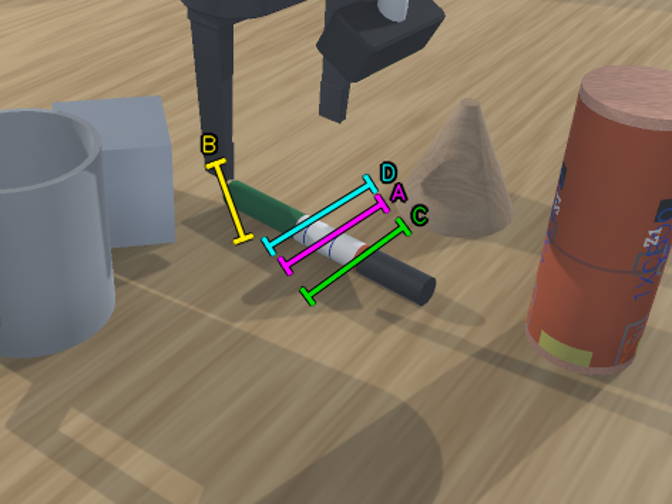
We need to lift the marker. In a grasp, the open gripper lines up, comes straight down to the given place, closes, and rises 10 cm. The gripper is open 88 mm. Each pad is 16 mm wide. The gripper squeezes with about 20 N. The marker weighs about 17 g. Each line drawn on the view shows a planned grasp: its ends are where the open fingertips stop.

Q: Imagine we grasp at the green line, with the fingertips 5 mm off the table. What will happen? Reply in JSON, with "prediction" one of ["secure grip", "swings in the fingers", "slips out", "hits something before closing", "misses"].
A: {"prediction": "secure grip"}
